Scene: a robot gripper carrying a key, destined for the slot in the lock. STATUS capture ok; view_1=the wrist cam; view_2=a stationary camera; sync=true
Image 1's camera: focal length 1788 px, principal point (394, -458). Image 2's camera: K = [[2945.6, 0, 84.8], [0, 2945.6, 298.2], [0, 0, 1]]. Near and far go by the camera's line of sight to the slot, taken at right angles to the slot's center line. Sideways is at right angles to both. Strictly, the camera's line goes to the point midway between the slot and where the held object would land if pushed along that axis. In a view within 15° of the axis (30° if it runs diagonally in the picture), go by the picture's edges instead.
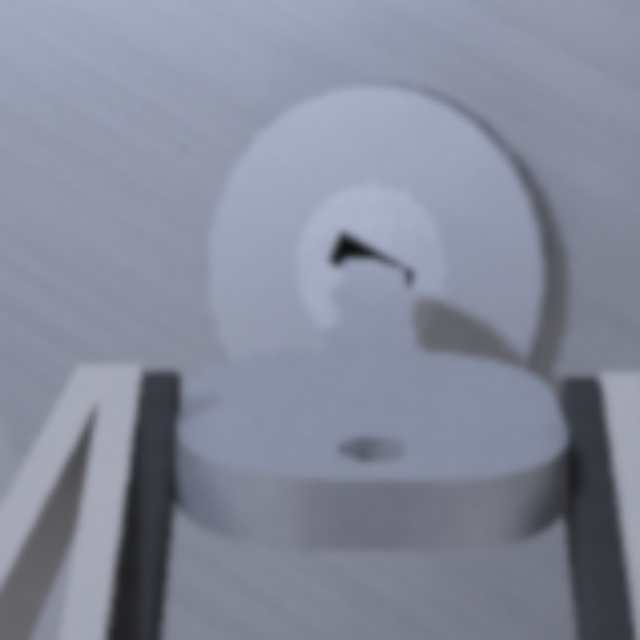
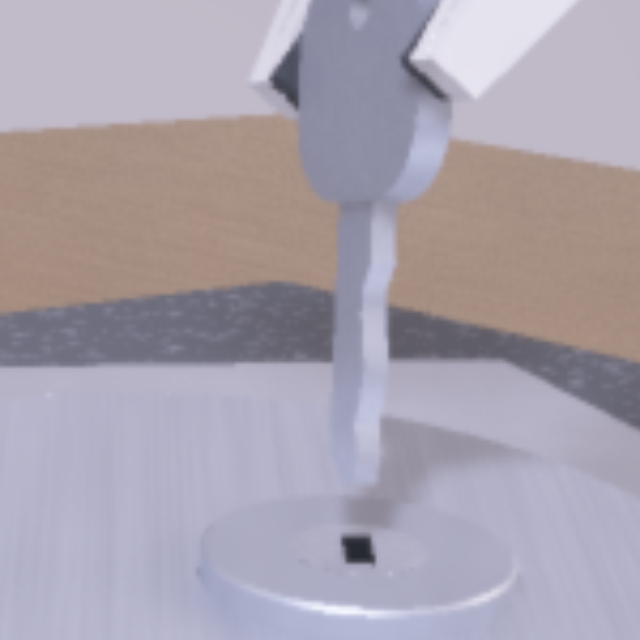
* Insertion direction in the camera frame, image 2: [-0.04, 0.96, 0.29]
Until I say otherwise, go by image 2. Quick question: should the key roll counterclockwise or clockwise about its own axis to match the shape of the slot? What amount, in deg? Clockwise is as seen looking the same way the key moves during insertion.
24.2 degrees clockwise
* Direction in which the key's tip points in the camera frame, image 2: [-0.04, 1.00, -0.02]
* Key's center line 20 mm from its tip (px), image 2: (366, 267)
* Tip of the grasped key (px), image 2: (358, 484)
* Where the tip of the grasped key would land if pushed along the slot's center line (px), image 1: (378, 266)
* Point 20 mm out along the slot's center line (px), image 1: (303, 299)
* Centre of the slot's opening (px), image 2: (358, 549)
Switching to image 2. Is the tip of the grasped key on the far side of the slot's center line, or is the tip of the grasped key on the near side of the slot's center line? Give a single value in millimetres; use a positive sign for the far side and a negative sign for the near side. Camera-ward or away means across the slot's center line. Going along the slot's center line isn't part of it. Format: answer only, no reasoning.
+0.5
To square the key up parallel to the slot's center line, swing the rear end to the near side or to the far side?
Near side
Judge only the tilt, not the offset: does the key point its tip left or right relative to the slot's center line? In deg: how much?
2.0 degrees right
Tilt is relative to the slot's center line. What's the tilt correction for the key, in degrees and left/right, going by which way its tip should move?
2.0° left
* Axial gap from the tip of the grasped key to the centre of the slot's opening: 6.3 mm
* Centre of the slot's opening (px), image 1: (371, 267)
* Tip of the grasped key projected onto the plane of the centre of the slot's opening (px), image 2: (354, 547)
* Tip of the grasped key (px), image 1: (359, 275)
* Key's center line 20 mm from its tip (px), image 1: (364, 351)
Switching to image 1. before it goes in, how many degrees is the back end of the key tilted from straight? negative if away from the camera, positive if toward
+11.5°
